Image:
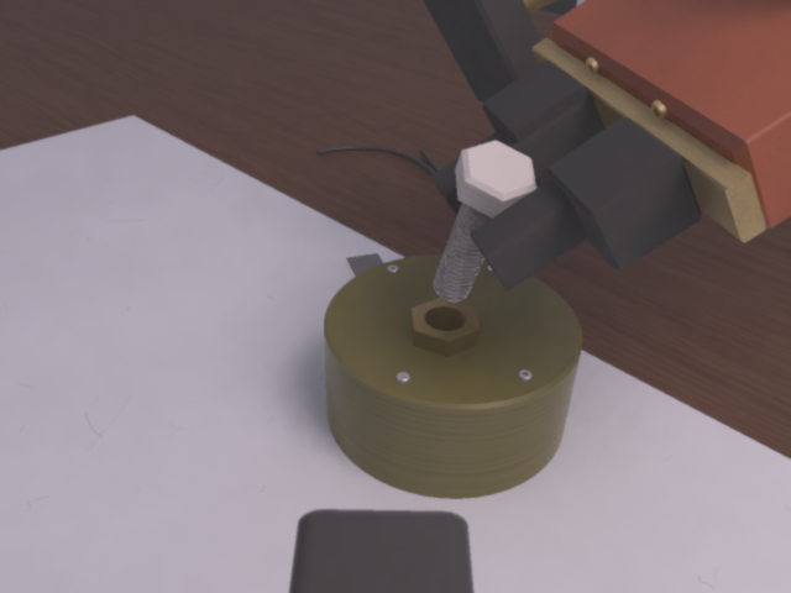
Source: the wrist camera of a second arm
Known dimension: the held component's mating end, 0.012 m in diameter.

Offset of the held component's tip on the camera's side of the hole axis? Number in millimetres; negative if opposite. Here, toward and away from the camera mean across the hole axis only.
2.4

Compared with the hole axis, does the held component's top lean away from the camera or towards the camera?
towards

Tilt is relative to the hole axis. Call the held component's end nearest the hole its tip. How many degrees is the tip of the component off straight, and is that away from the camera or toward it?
19.0°, away from the camera

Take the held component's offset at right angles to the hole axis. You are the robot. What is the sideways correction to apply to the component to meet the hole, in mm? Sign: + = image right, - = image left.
-1.1 mm

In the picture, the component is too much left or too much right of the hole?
Too much right

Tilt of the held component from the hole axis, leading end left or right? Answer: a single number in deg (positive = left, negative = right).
10.8

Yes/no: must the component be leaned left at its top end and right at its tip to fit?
yes

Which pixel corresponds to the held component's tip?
(451,287)

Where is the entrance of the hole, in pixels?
(445,318)

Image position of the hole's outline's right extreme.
(466,320)

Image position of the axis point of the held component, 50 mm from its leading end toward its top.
(497,172)

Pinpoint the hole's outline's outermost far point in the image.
(446,306)

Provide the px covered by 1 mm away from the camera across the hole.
1.8

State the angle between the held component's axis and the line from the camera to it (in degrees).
39.1 degrees

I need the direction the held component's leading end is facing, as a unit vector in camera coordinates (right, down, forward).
[-0.19, 0.57, 0.80]

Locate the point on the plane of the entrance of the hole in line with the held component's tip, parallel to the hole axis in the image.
(448,323)

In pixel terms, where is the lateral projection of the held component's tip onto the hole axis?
(448,282)

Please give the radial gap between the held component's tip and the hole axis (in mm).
2.7 mm

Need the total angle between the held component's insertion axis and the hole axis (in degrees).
21.8 degrees
